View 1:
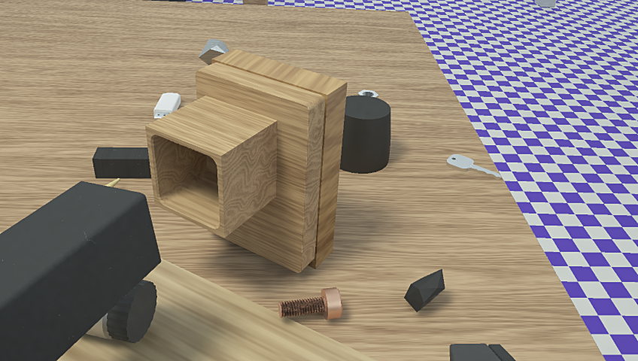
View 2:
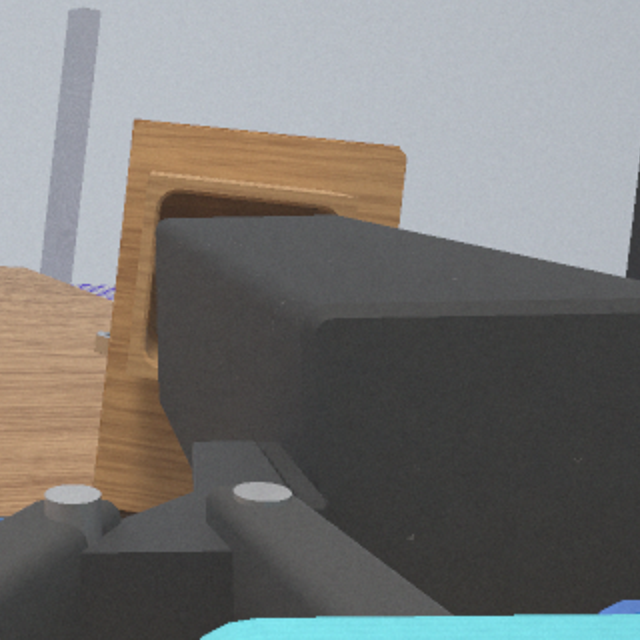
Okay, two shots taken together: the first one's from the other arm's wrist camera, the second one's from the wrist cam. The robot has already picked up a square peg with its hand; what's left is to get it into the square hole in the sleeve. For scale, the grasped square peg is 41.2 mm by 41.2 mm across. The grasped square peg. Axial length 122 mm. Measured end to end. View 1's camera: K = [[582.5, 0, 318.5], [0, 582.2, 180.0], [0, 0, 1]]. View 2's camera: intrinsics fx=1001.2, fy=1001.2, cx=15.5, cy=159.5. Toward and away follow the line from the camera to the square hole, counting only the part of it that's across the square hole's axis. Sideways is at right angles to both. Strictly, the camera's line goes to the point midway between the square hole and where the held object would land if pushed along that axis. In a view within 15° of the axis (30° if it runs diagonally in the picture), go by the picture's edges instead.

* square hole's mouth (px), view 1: (185, 182)
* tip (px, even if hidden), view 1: (122, 221)
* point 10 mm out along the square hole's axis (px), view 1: (172, 190)
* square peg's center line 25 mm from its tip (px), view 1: (86, 249)
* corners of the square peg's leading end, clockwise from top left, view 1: (82, 181), (145, 194), (161, 260), (101, 245)
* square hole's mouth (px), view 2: (240, 288)
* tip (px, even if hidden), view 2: (252, 312)
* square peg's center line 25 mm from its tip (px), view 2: (280, 333)
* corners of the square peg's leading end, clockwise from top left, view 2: (160, 223), (341, 220), (345, 400), (163, 403)
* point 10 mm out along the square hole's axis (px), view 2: (242, 293)
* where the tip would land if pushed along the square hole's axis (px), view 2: (240, 285)
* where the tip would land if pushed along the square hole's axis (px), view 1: (185, 181)
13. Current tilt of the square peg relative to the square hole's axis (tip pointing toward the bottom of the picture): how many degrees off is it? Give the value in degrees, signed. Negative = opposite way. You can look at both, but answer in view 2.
0
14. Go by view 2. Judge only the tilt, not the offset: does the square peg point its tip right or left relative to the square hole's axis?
left
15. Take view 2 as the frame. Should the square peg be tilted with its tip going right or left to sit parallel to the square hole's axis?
right
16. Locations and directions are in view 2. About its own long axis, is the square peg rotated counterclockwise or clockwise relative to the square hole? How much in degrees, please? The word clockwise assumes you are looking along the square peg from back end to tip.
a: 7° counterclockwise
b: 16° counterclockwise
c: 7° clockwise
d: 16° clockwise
a
